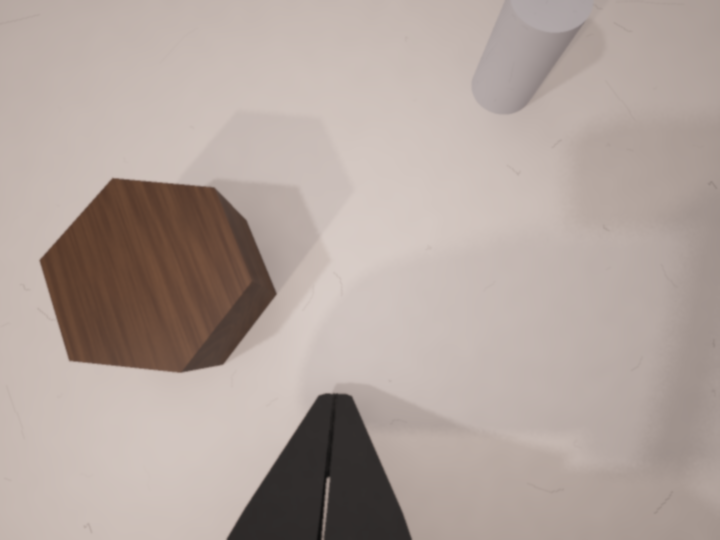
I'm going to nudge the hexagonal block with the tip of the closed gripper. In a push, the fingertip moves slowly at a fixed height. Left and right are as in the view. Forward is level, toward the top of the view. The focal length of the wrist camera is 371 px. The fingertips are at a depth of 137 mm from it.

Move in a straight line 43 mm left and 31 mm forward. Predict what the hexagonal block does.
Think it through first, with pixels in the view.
The push goes from (335, 396) to (226, 312).
In the view, it goes mostly left.
The center of mass is at (172, 279). Projected to the push's height, it's at (186, 283).
The push's line passes through the center of mass.
Pushing left, through the center of mass, slides it with almost no turn.
Answer: It slides along with almost no turn.

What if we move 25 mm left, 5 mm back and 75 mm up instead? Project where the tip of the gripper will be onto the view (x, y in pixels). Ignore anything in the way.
(155, 494)

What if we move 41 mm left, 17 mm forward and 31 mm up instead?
(189, 351)

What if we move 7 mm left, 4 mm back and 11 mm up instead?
(313, 414)
